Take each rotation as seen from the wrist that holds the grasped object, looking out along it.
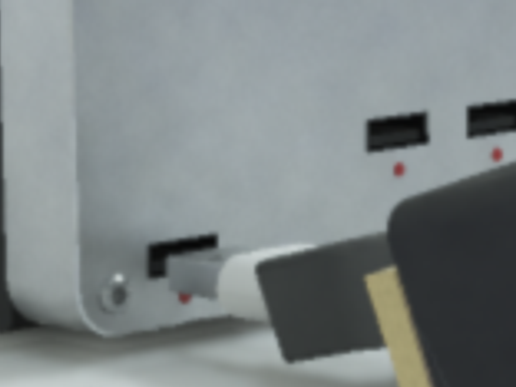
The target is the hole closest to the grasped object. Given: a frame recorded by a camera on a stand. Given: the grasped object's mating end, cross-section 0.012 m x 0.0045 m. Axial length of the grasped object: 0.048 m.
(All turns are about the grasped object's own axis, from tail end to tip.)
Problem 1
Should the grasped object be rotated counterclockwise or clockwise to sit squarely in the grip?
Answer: Counterclockwise
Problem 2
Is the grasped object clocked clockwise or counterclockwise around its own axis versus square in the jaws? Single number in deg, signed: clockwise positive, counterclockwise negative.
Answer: 11
